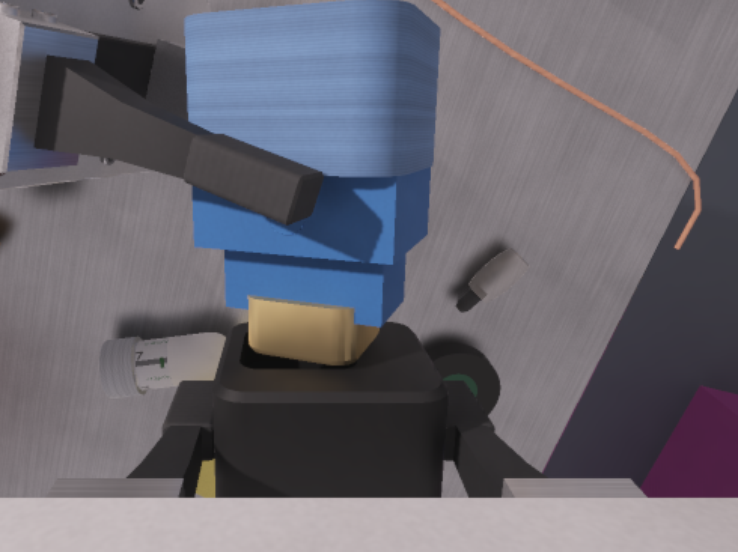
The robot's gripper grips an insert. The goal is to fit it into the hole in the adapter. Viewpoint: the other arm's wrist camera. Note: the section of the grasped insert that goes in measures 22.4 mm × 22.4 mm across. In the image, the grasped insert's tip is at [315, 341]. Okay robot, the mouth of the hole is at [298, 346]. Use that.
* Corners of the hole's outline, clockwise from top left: [246, 328], [348, 328], [360, 369], [237, 369]
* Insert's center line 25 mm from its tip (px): [317, 219]
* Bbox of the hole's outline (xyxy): [237, 328, 360, 369]
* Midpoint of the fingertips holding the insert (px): [354, 184]
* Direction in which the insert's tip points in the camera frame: [0.00, 0.97, 0.23]
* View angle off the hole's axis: 69 degrees
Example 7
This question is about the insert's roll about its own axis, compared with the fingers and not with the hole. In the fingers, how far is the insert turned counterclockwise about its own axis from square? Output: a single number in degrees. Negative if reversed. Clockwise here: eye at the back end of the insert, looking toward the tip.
0
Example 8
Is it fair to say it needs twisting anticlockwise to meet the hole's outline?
Yes
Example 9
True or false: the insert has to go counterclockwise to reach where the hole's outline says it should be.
True.
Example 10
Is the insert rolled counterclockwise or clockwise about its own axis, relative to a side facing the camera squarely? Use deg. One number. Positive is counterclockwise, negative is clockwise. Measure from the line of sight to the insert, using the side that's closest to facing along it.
-21
